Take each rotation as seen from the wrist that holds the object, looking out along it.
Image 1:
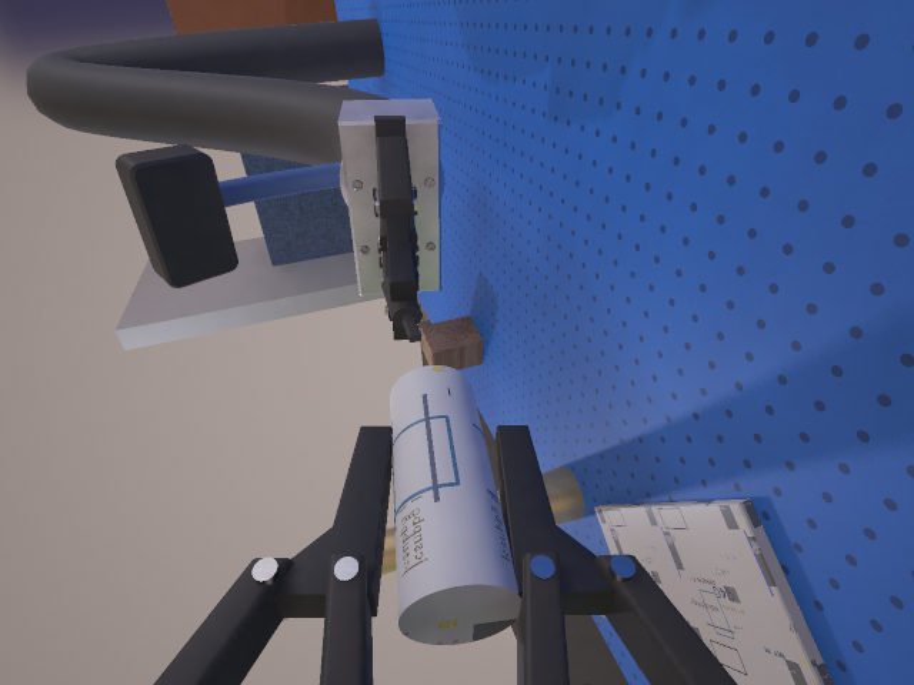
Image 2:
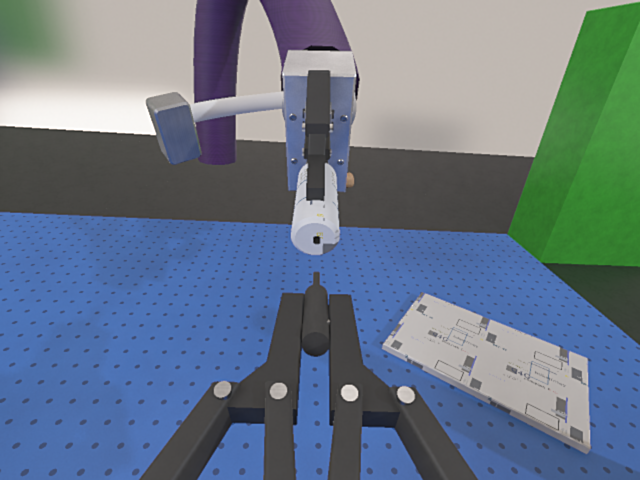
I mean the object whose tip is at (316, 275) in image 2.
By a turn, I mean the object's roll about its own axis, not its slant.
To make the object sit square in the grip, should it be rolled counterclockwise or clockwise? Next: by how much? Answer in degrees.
0°
